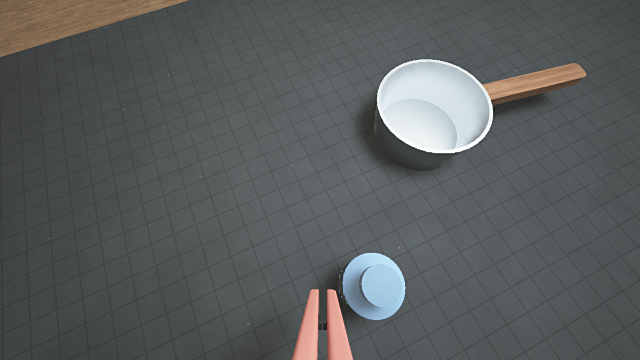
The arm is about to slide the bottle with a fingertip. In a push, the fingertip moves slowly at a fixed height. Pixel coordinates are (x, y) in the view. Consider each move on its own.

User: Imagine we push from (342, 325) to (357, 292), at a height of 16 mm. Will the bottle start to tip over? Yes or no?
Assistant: No

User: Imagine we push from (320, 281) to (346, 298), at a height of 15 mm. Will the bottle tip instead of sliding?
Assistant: No

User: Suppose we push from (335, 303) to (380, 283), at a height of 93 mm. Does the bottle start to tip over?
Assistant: Yes

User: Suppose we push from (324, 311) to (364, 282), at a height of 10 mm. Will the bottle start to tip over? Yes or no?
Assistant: No

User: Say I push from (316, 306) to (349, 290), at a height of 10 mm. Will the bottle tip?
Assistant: No
